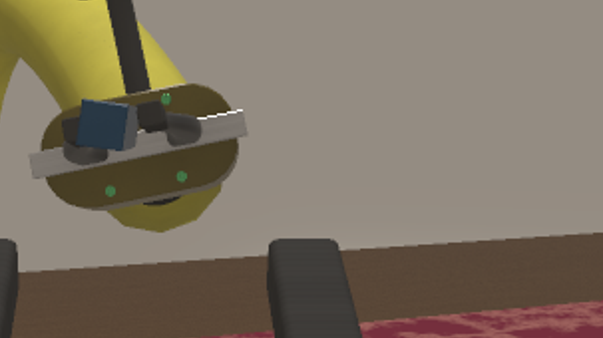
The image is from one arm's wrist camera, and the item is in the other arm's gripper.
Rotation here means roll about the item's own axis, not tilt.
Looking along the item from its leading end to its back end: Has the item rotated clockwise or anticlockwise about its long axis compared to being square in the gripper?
clockwise

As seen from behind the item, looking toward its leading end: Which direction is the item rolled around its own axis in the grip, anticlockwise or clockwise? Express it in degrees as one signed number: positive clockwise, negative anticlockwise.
-19.7
